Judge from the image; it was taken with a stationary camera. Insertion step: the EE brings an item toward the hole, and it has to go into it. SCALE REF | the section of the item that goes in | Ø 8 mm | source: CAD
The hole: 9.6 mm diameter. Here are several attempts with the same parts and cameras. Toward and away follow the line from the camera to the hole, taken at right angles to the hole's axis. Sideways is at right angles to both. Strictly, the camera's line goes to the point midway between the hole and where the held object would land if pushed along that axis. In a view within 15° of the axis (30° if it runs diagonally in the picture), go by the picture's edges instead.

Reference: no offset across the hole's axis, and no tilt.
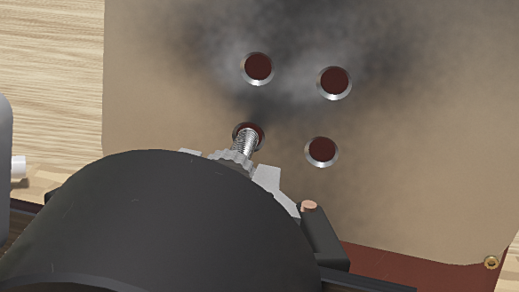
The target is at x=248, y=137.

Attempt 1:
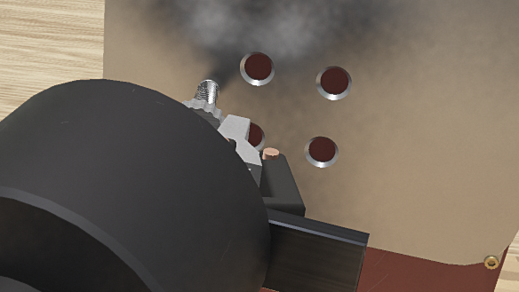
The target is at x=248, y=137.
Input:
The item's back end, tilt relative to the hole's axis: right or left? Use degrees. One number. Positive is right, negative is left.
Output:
7

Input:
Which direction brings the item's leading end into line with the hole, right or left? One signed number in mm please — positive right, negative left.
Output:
20.6

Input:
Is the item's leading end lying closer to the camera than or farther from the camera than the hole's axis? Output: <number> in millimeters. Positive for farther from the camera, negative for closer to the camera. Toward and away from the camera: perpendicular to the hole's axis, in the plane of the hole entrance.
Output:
-8.8

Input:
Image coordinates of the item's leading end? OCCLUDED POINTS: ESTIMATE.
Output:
x=208, y=89

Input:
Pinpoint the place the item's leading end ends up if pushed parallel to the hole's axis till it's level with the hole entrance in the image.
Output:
x=209, y=88
